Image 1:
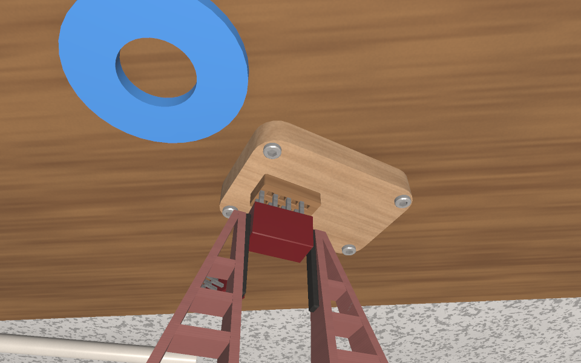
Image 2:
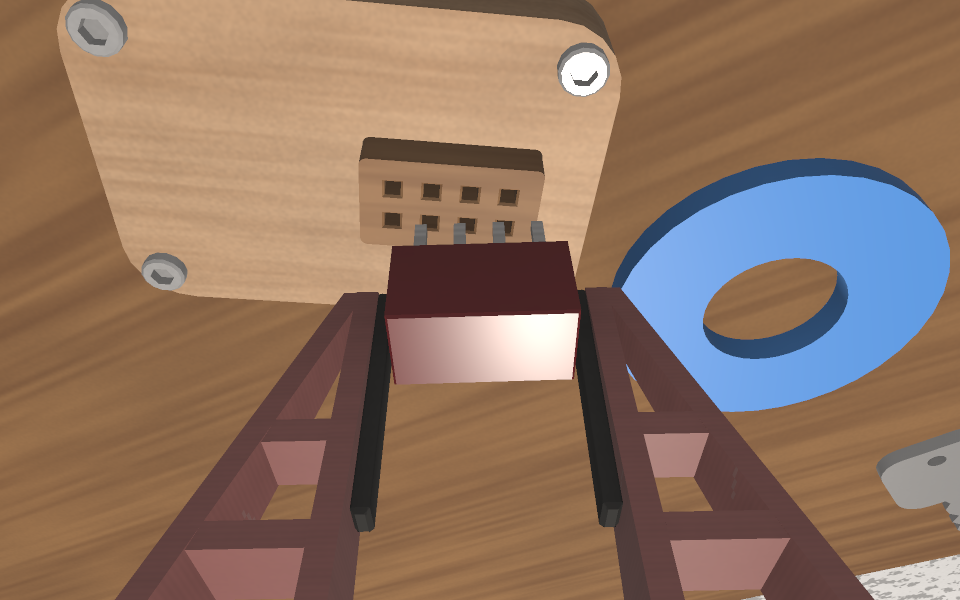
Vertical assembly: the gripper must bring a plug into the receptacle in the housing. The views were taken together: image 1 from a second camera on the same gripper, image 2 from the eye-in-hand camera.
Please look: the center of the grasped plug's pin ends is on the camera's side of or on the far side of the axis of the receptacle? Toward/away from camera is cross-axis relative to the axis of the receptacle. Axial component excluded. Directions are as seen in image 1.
camera's side

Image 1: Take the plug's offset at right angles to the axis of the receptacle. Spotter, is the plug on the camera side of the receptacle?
Yes

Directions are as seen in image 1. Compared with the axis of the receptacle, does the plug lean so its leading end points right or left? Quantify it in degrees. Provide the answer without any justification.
right, 1 degree

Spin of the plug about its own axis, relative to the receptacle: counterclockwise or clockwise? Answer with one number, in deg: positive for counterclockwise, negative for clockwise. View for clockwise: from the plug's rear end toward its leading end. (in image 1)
6

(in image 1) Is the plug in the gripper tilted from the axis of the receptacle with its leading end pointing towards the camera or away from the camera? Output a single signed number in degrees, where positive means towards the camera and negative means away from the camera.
1

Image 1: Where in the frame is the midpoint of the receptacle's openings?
(285, 204)

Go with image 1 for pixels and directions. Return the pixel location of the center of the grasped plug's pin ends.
(279, 201)

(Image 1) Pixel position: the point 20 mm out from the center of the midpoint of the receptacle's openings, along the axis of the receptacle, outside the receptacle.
(285, 249)

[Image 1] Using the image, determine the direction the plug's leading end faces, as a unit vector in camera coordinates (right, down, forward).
[0.02, -0.74, 0.67]

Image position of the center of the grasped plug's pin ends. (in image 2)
(479, 242)

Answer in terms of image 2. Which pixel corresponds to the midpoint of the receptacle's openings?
(449, 209)

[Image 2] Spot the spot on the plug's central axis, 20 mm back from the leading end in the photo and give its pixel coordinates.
(483, 348)

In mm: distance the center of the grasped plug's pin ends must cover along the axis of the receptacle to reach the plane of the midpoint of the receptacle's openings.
3 mm

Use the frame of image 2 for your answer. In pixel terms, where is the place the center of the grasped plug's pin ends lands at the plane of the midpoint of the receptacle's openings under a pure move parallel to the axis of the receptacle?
(479, 231)

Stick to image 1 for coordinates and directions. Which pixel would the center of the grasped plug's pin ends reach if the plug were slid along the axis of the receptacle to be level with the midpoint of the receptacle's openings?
(279, 196)

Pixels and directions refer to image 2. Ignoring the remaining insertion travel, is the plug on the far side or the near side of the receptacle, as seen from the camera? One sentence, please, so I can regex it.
It is on the far side.

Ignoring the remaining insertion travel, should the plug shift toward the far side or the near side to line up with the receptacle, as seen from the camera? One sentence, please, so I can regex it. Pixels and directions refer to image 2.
It should shift toward the near side.
